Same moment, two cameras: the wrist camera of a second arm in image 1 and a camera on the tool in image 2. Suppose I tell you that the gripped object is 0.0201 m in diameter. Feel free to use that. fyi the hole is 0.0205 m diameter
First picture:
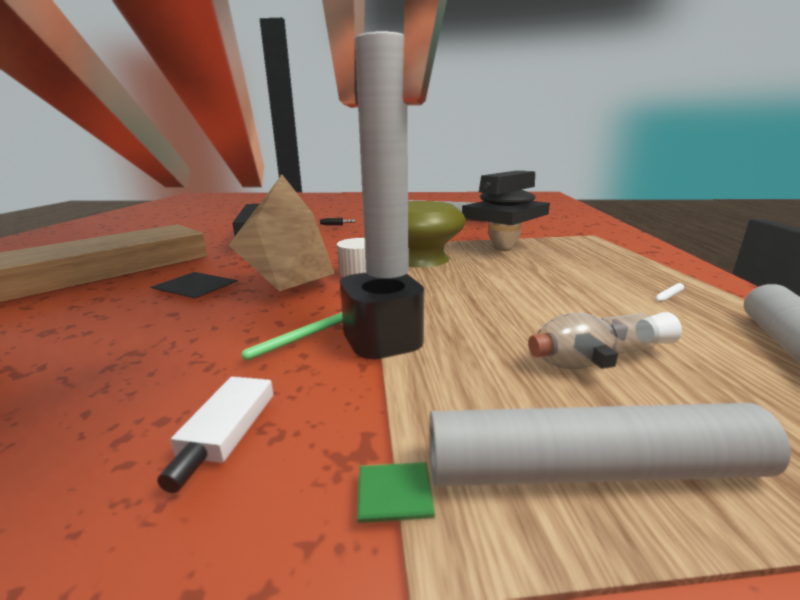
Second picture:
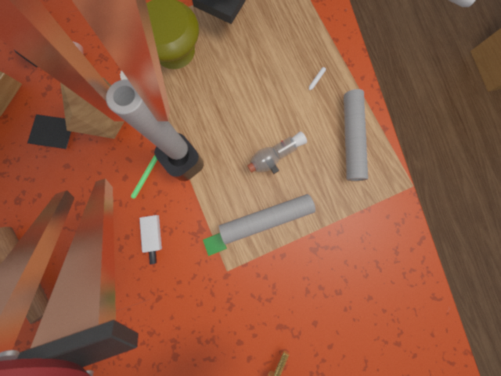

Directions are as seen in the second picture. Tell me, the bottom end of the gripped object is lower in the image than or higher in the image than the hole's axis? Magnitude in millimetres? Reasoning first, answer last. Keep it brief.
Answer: Tip at (176, 148), hole at (178, 156)
Gap along the axis ≈ 5.7 mm
Pushed straight in, it lands at (178, 150)
Its miss has a component of 5.4 px up in the image
Scale that way ≈ 1.0 px/mm
Offset = 5.4 / 1.0 = 5.4 mm
So: higher, 5.4 mm
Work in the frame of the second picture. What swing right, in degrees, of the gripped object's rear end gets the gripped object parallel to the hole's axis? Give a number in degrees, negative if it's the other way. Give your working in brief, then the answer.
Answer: Tip at (176, 148)
50 mm back along its center line: (156, 128)
If it were straight, that would be at (156, 128)
The difference has a component of 0.0 px left
At about 1.37 px/mm, that's 0.0 / 1.37 = 0.0 mm
Its rear end leans asin(0.0 / 50) = 0° that way
So: 0
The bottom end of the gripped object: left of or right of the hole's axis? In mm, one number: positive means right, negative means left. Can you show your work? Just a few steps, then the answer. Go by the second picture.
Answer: Tip at (176, 148), hole at (178, 156)
Gap along the axis ≈ 5.7 mm
Pushed straight in, it lands at (178, 150)
Its miss has a component of 0.1 px right
Scale that way ≈ 1.04 px/mm
Offset = 0.1 / 1.04 = 0.1 mm
So: 0.1
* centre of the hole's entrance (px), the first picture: (383, 285)
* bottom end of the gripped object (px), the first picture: (387, 270)
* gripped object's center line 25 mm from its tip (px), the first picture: (385, 218)
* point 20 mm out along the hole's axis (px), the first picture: (382, 244)
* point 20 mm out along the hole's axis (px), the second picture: (171, 149)
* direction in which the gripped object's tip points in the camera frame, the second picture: [0.00, 0.16, 0.99]
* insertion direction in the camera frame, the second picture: [0.00, 0.16, 0.99]
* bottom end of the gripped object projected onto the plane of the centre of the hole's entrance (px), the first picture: (387, 282)
